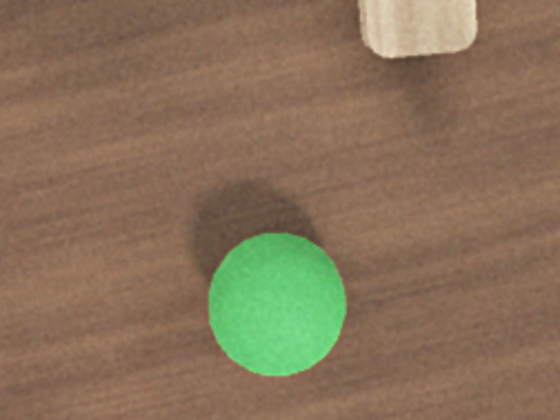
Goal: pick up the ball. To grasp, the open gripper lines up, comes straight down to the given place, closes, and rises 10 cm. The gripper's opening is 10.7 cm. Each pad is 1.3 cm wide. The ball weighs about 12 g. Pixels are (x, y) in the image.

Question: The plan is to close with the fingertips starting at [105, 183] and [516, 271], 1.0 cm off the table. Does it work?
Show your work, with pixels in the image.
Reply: Way in: clear.
The fingers overlap it by 1.8 cm from their tips.
They only catch its edge, so the first finger pushes it aside.
Answer: No
